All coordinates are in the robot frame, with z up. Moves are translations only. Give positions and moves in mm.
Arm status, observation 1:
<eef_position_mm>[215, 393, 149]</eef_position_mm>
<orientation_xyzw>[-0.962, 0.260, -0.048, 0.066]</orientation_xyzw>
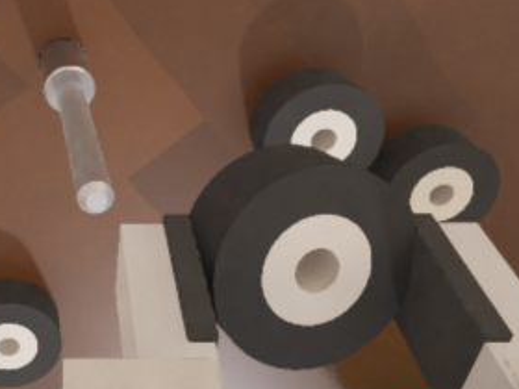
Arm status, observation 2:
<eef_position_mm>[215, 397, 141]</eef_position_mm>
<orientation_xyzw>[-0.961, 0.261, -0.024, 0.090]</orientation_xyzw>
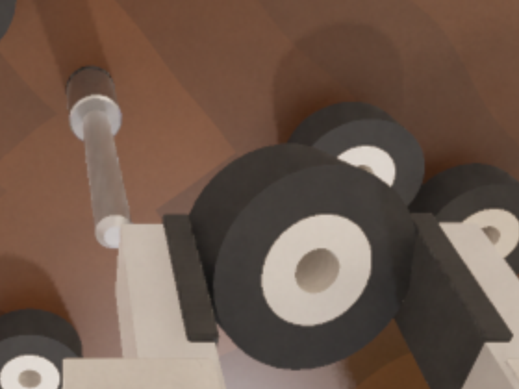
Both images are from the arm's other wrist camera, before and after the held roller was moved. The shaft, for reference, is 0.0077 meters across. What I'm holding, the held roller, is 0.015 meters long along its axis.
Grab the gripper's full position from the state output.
[215, 397, 141]
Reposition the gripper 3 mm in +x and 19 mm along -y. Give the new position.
[218, 378, 141]
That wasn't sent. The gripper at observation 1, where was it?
[215, 393, 149]
